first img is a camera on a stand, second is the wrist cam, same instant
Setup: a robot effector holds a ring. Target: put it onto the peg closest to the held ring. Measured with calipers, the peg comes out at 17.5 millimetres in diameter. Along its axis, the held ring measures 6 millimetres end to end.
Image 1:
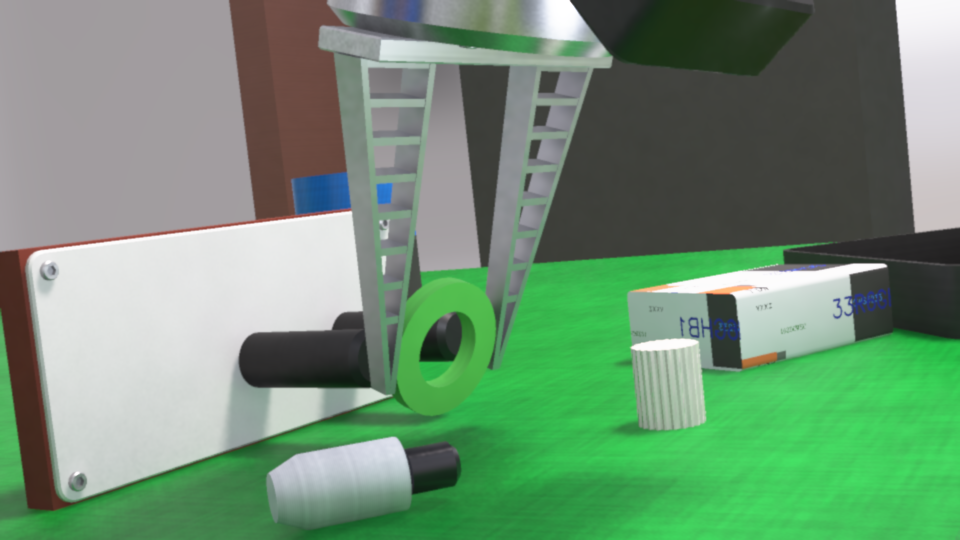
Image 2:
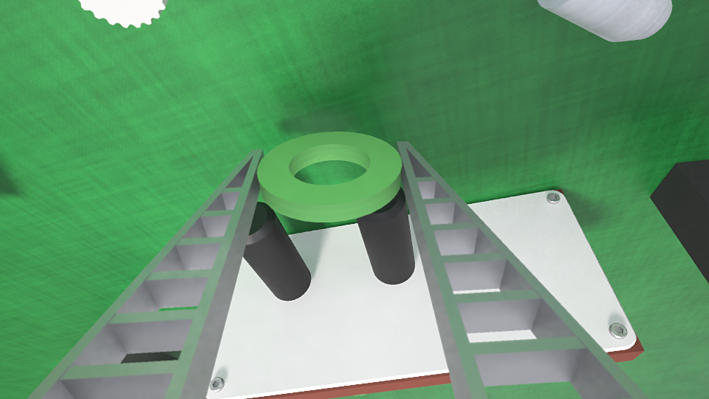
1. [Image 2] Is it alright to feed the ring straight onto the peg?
Not yet. Tilt the ring's back end 12° left and 15° toward the camera, pivoting on its leading end. Shift the ring 12.1 mm right. Then guide it straight on.
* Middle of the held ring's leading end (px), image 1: (434, 343)
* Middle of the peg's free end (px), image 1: (372, 358)
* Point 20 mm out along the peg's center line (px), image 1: (427, 358)
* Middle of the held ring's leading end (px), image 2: (331, 179)
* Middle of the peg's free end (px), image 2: (377, 196)
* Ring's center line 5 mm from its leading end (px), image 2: (329, 164)
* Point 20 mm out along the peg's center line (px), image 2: (367, 152)
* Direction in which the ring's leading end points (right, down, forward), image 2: [0.04, 0.82, 0.57]
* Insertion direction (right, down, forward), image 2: [0.19, 0.60, 0.78]
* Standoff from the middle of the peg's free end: 14.1 mm
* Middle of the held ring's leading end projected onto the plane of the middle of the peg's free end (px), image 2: (341, 208)
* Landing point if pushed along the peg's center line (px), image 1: (396, 344)
